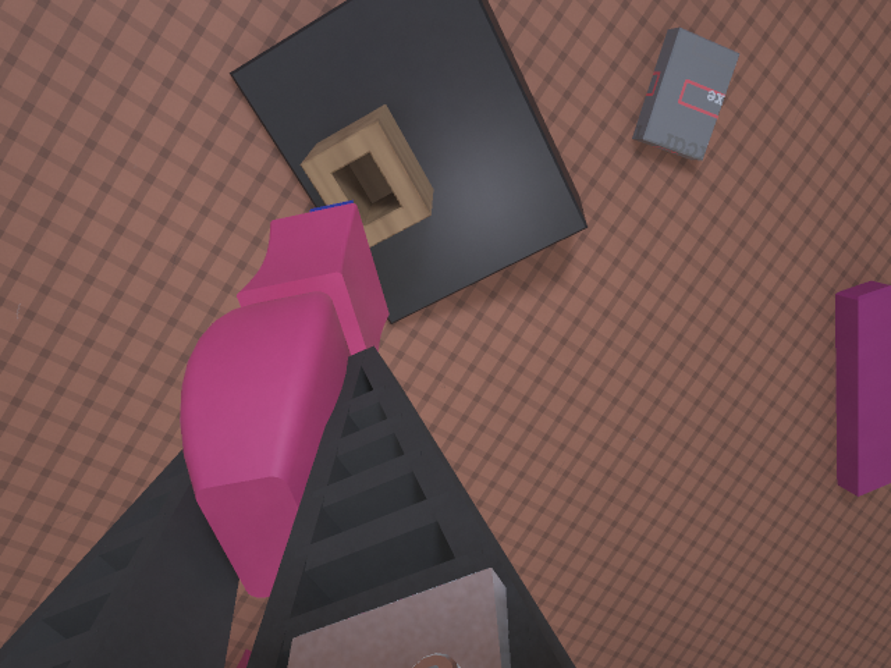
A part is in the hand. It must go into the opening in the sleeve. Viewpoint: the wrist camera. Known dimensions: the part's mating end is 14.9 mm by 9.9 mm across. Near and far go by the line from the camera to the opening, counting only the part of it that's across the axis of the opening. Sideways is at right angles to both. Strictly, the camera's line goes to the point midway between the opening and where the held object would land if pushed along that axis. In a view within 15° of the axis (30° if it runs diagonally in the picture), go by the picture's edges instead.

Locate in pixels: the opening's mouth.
(366, 190)
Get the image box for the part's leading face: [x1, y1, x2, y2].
[320, 202, 363, 251]
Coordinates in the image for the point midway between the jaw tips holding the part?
(303, 402)
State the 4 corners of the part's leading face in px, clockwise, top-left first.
(320, 209), (351, 202), (363, 244), (334, 251)
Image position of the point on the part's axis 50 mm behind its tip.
(314, 340)
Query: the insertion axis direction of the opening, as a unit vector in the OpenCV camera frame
[0.01, -0.46, 0.89]
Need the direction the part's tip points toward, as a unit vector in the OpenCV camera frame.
[-0.02, -0.53, 0.85]
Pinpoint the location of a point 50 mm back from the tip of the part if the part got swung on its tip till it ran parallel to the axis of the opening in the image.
(303, 319)
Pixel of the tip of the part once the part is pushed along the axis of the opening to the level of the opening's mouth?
(357, 192)
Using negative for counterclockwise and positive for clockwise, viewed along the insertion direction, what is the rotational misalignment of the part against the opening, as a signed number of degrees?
+16°
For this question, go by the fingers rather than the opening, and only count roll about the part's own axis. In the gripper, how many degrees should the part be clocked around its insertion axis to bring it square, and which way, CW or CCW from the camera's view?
15° CCW
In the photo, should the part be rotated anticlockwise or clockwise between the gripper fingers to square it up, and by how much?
It should be rotated 15° anticlockwise between the fingers.
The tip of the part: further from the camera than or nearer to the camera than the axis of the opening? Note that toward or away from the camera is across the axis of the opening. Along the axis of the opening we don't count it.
further
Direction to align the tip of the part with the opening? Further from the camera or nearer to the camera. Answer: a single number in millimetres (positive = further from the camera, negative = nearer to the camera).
-1.5
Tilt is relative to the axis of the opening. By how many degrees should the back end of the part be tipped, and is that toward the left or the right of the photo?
4°, toward the left.
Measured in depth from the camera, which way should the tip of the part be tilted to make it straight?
Away from the camera
